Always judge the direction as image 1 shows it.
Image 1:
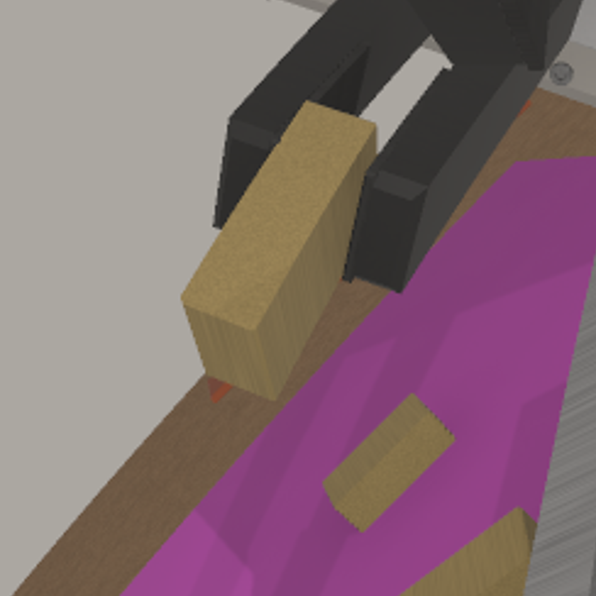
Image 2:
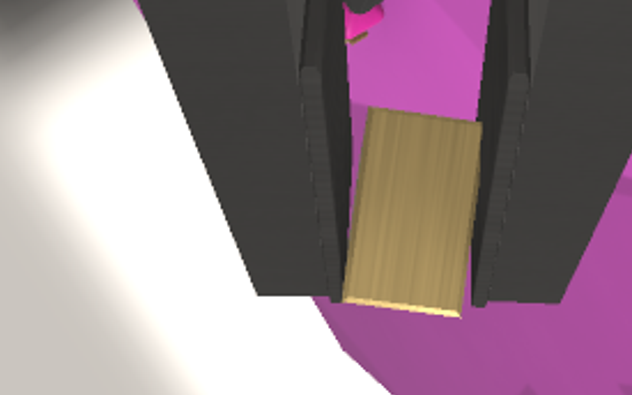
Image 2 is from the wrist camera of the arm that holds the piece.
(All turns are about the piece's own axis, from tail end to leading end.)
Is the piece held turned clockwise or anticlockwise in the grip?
anticlockwise
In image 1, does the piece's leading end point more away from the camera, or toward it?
toward
